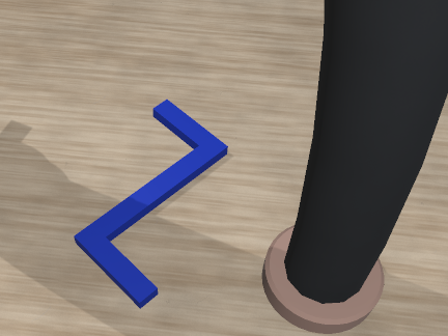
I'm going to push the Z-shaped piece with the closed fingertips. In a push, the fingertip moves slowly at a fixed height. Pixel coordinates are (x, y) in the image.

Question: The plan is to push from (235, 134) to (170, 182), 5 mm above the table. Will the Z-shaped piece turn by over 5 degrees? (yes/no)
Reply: no
